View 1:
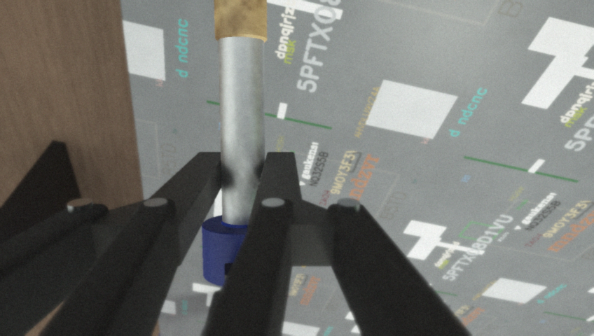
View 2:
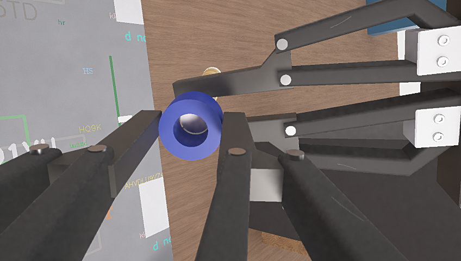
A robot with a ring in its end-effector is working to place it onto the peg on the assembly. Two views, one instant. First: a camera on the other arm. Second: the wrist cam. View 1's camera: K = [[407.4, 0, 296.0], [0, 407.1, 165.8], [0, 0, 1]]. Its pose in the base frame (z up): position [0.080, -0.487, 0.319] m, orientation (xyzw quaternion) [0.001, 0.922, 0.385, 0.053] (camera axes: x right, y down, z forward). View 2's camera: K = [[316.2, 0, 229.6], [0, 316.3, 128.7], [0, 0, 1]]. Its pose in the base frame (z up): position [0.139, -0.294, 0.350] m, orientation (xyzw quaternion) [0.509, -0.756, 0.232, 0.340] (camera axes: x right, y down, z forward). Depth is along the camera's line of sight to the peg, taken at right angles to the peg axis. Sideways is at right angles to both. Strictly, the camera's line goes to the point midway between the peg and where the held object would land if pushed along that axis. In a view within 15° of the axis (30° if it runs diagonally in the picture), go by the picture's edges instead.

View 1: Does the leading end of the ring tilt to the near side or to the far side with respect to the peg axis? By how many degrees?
0.0 degrees

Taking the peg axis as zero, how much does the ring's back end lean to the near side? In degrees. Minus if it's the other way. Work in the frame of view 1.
0.0

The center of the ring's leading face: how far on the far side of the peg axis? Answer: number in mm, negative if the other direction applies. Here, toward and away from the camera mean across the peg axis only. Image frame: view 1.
0.0

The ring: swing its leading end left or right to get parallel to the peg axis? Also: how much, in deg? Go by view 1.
0.0 degrees
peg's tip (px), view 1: (244, 219)
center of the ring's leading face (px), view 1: (244, 222)
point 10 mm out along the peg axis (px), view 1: (244, 250)
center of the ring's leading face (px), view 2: (195, 119)
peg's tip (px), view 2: (195, 119)
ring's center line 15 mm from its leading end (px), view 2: (190, 130)
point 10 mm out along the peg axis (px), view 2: (192, 125)
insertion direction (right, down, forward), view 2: [0.01, -0.31, 0.95]
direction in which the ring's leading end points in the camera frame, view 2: [0.01, -0.31, 0.95]
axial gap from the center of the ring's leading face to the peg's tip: 0.9 mm
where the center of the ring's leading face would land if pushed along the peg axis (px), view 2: (195, 118)
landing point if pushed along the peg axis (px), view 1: (244, 219)
